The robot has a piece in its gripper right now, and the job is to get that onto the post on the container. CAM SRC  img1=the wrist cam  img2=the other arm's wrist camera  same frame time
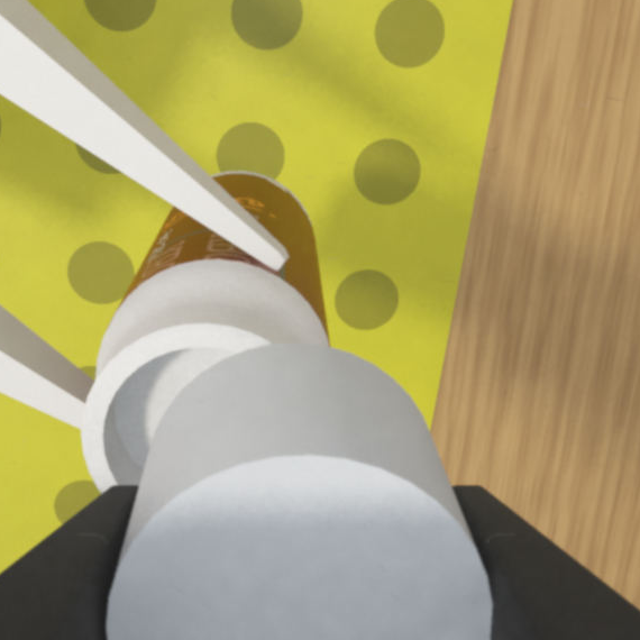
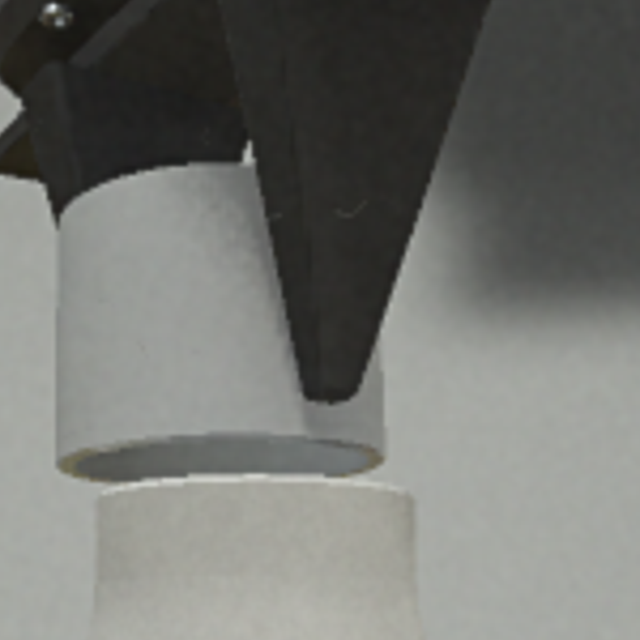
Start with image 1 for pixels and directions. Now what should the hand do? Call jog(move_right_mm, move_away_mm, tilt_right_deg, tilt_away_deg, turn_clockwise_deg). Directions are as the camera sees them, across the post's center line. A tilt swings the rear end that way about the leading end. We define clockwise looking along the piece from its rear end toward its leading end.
jog(-13.0, -2.0, -1, 1, 0)
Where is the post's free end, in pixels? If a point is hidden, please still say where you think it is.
(204, 441)
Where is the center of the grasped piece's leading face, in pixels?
(292, 478)
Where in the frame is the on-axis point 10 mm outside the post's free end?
(197, 476)
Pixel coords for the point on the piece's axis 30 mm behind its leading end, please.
(300, 619)
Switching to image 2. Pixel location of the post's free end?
(255, 495)
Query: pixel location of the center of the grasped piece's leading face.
(221, 466)
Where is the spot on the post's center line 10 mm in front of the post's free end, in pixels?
(255, 409)
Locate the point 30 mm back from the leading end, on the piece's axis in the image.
(217, 240)
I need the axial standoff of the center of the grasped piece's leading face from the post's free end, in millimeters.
5.3 mm
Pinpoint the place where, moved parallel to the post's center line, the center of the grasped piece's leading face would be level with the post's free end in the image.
(221, 507)
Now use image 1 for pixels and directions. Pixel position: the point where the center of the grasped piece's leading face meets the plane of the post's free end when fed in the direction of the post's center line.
(291, 459)
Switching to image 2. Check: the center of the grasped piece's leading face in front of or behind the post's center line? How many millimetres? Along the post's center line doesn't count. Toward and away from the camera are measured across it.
Behind, 12.5 mm
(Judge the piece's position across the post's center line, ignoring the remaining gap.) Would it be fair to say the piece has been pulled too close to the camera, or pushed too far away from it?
pushed
